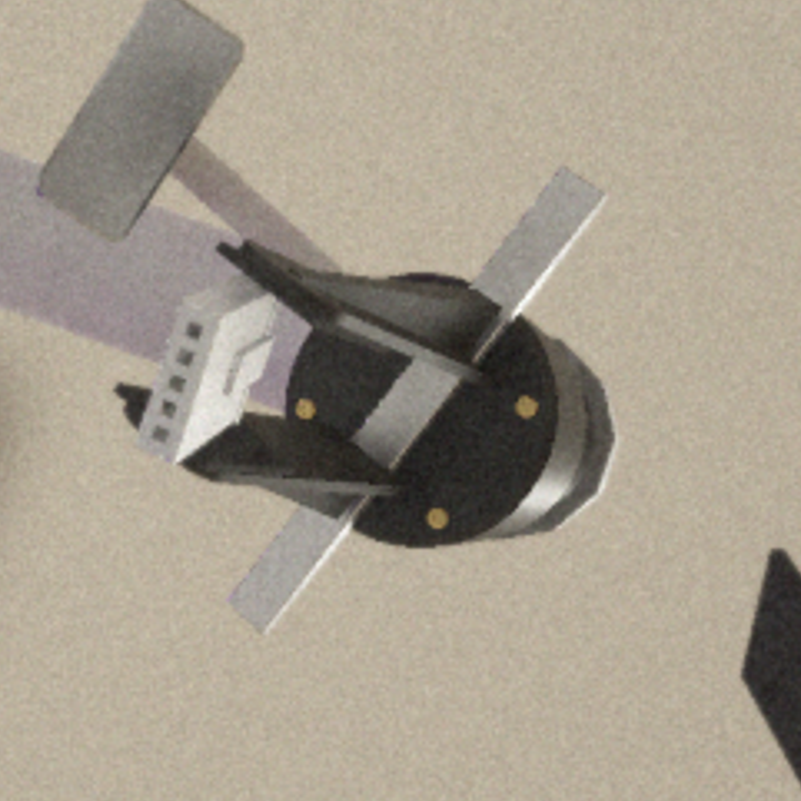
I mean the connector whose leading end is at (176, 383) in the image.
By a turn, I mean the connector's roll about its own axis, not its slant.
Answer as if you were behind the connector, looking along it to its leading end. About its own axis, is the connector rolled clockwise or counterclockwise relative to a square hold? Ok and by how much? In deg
15.4° clockwise
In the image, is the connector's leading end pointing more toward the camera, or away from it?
Toward
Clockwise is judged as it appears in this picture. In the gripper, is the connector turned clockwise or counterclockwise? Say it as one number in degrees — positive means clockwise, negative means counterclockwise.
-15.4
